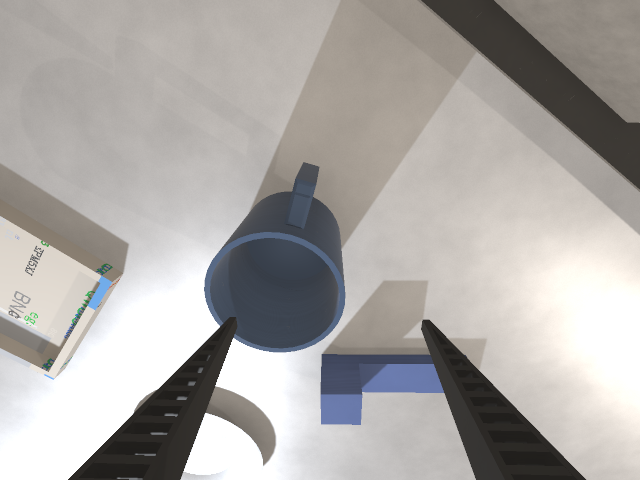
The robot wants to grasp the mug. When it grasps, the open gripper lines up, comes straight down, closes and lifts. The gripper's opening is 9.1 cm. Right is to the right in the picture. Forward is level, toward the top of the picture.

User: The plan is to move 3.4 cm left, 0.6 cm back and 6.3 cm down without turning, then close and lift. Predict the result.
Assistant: It's held firmly, and lifts cleanly.

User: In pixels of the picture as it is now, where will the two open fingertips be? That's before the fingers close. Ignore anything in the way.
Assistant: (215, 270) and (345, 271)

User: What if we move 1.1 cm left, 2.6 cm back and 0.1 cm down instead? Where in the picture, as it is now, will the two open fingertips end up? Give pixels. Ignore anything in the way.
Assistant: (222, 360) and (393, 363)

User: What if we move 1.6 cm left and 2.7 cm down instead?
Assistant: (222, 291) and (380, 293)

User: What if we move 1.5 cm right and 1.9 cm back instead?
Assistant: (269, 351) and (446, 354)

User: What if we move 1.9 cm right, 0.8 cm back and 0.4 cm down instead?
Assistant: (277, 330) and (455, 332)
